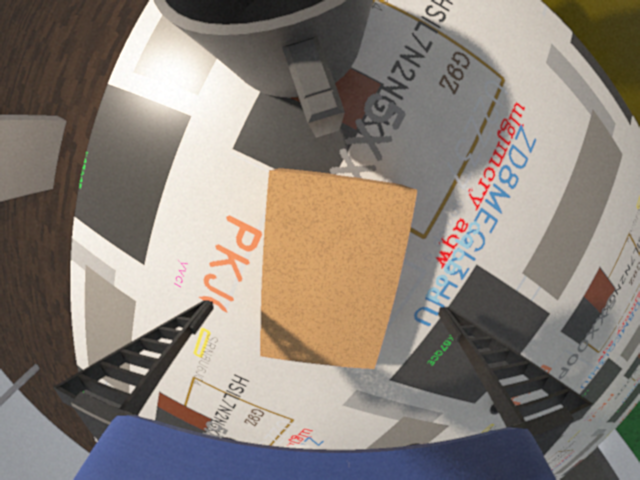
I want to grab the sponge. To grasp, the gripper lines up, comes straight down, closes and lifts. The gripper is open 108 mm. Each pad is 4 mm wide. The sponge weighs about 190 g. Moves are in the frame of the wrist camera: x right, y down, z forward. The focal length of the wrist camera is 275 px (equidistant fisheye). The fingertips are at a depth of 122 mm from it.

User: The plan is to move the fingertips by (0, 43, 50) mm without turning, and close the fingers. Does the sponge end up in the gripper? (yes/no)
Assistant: no
